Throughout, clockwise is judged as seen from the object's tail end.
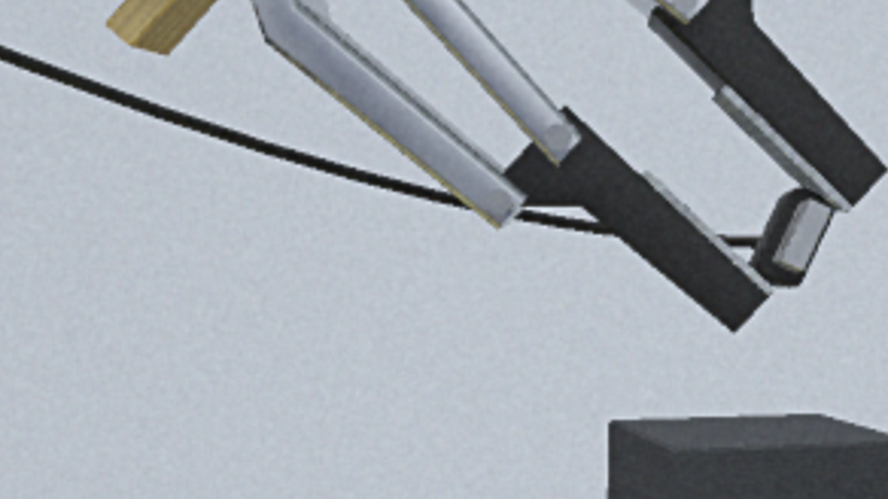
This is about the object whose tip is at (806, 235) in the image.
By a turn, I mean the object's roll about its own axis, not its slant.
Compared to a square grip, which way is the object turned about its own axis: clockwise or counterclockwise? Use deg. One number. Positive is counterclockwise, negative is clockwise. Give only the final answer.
-17.8
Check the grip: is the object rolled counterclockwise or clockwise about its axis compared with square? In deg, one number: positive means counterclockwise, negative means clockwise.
-17.8
